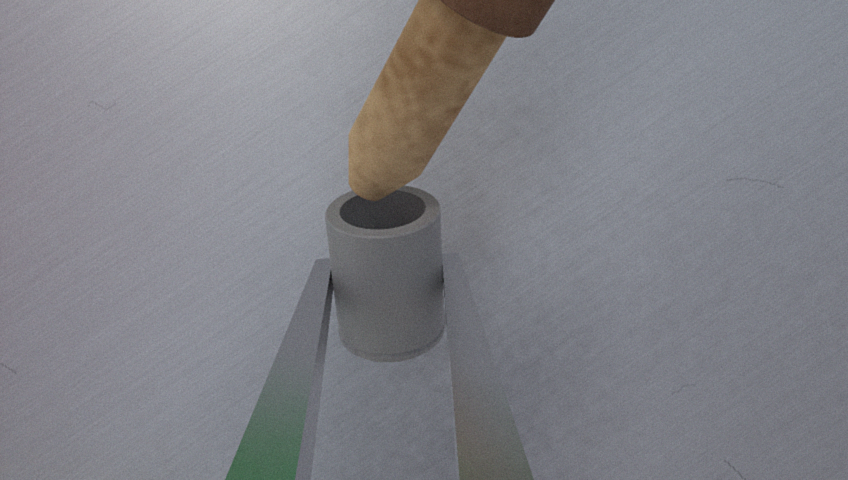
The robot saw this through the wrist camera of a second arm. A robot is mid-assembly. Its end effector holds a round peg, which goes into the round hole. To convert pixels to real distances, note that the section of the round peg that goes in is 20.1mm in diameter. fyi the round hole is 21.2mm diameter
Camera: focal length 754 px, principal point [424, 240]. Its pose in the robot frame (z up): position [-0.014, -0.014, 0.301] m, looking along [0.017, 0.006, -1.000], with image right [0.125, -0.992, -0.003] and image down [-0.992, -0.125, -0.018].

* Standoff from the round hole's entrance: 0.3 cm
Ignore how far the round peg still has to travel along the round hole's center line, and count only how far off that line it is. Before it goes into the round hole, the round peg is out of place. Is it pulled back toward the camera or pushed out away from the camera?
Pushed out
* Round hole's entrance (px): [382, 208]
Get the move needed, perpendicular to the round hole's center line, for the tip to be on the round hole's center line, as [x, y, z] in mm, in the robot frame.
[-2.8, -4.7, 6.1]
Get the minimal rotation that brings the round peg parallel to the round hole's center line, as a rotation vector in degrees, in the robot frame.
[-17, 8, 25]
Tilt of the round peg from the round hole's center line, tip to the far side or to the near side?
Far side
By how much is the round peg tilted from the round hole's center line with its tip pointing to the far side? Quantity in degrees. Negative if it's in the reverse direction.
14
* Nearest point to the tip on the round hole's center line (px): [381, 198]
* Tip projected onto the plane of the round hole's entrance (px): [366, 196]
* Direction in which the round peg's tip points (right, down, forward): [-0.46, 0.68, 0.58]
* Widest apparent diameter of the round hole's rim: 86 px
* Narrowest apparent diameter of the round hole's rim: 39 px
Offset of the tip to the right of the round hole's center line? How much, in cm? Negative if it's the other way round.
-0.4
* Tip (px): [366, 187]
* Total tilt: 31°
